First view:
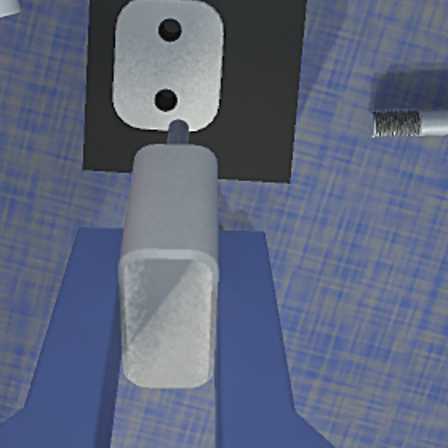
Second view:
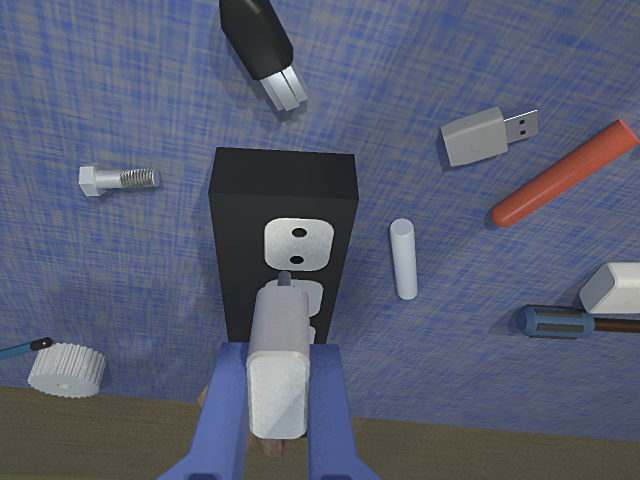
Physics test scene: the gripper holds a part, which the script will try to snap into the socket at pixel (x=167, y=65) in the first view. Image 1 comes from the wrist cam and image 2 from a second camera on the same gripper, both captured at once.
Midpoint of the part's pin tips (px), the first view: [178, 160]
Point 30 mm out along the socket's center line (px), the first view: [159, 89]
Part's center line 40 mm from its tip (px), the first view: [169, 303]
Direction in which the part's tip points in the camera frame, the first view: [0.00, -0.51, 0.86]
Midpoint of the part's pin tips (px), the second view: [284, 296]
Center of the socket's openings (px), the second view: [298, 246]
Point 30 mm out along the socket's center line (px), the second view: [297, 307]
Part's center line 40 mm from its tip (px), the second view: [279, 385]
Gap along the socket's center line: 34 mm
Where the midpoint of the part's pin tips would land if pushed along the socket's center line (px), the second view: [286, 223]
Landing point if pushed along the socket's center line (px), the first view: [184, 121]

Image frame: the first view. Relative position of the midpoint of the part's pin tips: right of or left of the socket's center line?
Right

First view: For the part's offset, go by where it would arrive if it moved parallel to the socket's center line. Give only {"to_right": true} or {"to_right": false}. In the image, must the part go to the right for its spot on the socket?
{"to_right": false}

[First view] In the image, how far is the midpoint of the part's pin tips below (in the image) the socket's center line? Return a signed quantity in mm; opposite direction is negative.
15

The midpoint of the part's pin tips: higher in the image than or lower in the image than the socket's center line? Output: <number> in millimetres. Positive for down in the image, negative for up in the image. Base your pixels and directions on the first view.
15

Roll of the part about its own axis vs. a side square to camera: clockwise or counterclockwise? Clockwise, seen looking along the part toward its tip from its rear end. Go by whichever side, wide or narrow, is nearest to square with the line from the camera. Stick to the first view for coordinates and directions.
Counterclockwise

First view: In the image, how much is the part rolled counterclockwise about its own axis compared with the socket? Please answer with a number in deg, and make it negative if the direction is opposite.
2

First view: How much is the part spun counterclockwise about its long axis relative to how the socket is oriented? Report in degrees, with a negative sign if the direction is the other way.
2

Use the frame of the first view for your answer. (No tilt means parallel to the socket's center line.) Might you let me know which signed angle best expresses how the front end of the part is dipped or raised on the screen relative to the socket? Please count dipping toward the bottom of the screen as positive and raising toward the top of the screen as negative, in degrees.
-20°

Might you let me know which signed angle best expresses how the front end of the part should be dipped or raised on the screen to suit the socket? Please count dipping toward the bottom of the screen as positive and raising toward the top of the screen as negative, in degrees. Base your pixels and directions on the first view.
+20°

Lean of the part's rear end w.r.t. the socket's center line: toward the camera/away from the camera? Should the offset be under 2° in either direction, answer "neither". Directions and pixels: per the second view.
Toward

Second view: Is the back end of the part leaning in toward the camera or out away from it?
toward
